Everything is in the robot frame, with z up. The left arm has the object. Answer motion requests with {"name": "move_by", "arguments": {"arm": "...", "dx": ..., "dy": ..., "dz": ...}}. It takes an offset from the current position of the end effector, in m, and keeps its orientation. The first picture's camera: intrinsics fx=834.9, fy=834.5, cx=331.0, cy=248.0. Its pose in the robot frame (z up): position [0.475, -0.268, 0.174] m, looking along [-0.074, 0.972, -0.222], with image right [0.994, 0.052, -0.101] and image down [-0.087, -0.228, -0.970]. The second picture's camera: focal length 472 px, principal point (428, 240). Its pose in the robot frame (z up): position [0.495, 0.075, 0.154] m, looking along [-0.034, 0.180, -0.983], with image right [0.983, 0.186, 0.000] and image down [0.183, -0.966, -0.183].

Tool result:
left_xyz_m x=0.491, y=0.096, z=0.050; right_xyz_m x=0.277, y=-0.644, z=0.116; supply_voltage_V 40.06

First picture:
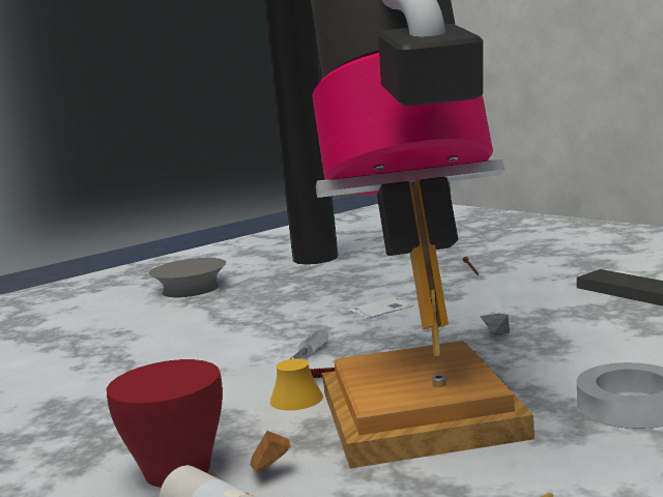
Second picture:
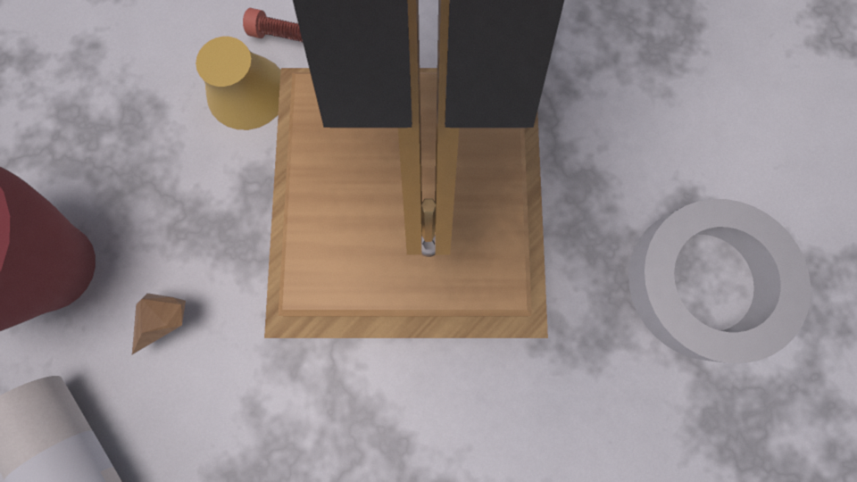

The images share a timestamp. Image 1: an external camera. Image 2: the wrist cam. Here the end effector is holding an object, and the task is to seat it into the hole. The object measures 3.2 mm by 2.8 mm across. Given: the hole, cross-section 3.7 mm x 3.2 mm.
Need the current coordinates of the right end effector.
x=0.277, y=-0.644, z=0.116
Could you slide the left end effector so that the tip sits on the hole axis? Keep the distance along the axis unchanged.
{"name": "move_by", "arguments": {"arm": "left", "dx": 0.000, "dy": 0.000, "dz": 0.000}}
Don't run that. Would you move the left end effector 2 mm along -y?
{"name": "move_by", "arguments": {"arm": "left", "dx": 0.000, "dy": -0.002, "dz": 0.000}}
